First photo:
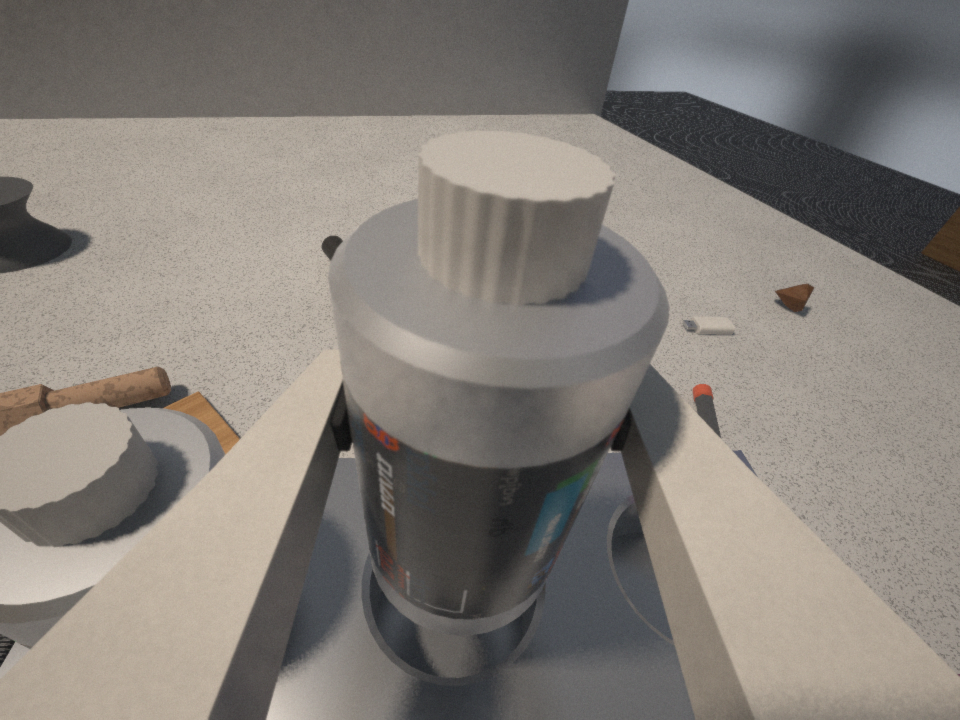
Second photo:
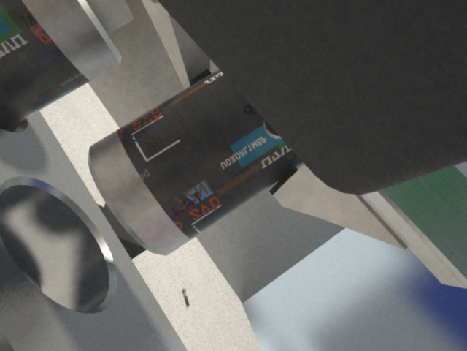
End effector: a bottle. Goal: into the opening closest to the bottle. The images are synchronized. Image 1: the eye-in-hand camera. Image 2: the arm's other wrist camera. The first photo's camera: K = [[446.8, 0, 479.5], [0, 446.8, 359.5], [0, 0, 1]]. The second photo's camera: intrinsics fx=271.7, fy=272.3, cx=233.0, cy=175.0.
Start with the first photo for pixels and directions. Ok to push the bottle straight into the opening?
Yes. It's lined up and straight, so push it straight in.

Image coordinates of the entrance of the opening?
[455, 575]

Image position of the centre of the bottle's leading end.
[462, 537]

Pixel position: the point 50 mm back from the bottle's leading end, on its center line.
[482, 398]

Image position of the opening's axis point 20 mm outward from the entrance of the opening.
[459, 542]

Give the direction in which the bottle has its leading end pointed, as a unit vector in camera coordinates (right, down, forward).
[-0.10, 0.74, 0.67]

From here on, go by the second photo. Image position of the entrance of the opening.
[67, 240]

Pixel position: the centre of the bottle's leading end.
[128, 203]

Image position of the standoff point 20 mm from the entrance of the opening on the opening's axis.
[120, 206]

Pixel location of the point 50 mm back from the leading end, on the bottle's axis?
[249, 126]

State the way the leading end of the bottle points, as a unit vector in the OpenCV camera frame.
[-0.83, 0.54, -0.12]

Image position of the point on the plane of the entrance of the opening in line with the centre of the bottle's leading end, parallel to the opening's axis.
[68, 241]

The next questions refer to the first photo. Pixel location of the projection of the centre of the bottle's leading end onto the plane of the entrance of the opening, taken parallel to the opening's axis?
[456, 575]

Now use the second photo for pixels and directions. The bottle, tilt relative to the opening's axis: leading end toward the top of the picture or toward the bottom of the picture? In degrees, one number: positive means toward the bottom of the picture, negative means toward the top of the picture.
0

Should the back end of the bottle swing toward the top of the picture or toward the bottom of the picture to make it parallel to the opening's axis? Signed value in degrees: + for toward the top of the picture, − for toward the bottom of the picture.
0
